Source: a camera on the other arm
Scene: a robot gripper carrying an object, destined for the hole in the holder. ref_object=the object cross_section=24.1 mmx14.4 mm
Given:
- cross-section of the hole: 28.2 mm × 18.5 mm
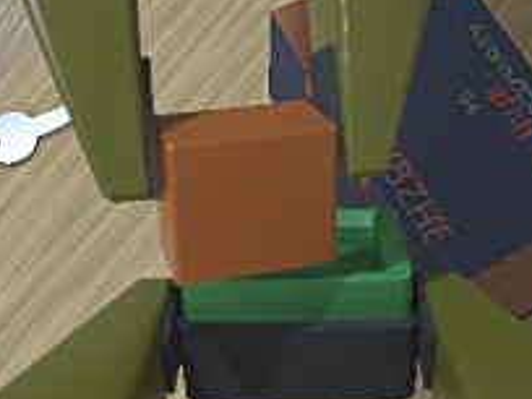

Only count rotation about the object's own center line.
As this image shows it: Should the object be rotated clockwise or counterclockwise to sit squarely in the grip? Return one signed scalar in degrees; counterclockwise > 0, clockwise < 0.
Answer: -4

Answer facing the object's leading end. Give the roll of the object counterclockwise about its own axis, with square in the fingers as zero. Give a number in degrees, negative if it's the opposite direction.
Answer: -4

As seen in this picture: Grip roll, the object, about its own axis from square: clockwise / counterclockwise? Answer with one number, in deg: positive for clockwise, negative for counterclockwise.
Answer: -4
